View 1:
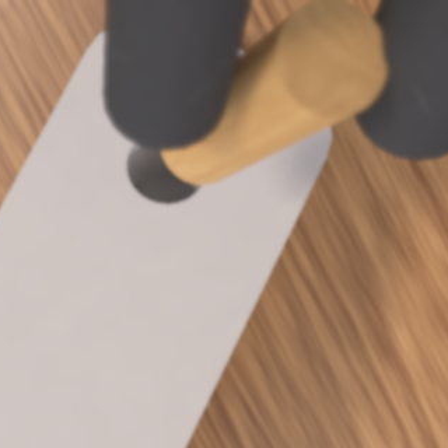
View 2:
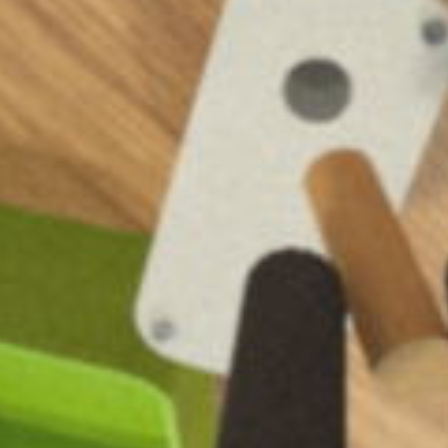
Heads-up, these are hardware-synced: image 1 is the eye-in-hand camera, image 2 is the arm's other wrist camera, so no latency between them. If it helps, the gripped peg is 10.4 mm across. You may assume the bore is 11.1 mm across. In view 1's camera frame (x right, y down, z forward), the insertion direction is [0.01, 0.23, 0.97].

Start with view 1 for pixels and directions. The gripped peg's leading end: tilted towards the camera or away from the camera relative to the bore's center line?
away
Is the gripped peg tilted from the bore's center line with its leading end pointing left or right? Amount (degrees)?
left, 15°
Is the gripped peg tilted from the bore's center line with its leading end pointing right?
no
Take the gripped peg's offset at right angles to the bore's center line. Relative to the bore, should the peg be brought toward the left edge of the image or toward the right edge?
It should be brought toward the left edge.
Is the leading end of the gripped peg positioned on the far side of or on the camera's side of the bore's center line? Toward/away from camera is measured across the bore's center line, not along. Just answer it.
camera's side
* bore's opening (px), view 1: (166, 166)
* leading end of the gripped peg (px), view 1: (201, 141)
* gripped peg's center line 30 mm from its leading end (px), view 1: (302, 77)
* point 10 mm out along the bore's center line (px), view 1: (172, 134)
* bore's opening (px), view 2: (317, 90)
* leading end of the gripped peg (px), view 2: (339, 178)
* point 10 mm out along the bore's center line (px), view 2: (316, 115)
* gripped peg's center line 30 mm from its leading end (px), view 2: (400, 329)
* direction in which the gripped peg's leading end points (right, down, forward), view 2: [-0.29, -0.51, 0.81]
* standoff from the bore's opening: 20.0 mm
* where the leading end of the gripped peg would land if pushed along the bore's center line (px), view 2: (339, 121)
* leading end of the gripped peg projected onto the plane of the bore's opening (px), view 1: (187, 204)
